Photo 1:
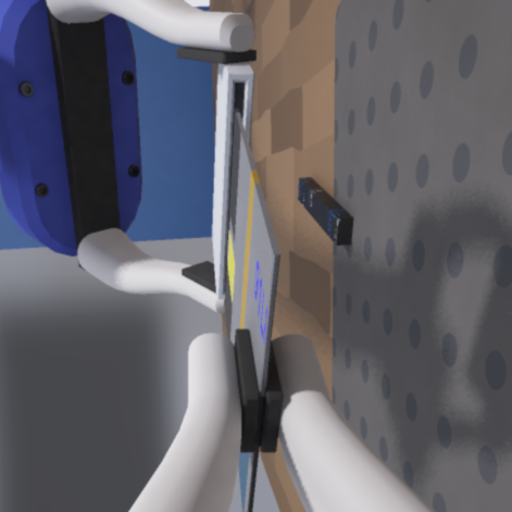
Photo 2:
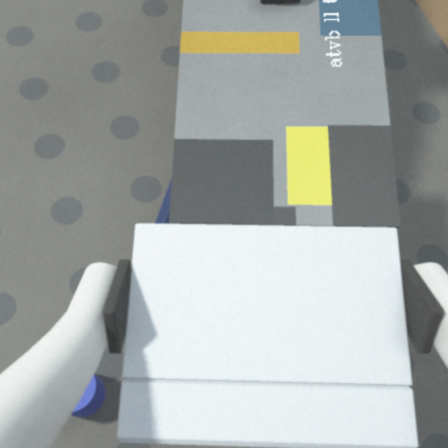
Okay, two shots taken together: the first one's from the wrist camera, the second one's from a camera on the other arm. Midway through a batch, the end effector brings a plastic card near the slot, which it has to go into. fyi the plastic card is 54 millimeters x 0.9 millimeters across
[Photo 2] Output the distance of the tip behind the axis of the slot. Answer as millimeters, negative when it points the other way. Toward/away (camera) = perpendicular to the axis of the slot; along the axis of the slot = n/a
0
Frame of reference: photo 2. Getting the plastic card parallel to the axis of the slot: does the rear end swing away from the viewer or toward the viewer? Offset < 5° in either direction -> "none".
none
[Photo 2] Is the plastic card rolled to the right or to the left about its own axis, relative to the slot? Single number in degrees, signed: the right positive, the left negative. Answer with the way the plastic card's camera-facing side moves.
0
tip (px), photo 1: (230, 217)
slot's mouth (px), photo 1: (233, 199)
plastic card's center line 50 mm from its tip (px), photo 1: (243, 307)
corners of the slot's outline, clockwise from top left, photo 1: (235, 82), (245, 82), (232, 293), (224, 293)
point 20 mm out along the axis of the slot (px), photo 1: (238, 227)
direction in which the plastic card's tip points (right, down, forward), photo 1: [0.00, -0.60, 0.80]
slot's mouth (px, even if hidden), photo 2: (263, 231)
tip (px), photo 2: (283, 226)
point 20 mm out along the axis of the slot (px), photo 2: (263, 158)
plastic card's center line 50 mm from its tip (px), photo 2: (280, 56)
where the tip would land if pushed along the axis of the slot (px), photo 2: (283, 230)
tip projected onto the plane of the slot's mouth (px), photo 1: (230, 216)
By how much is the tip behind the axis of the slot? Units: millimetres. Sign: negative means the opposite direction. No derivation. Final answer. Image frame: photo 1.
4
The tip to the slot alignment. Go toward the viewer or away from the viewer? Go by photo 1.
toward
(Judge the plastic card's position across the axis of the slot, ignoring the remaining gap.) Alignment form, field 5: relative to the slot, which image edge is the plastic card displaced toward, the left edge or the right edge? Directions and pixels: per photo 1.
Left edge
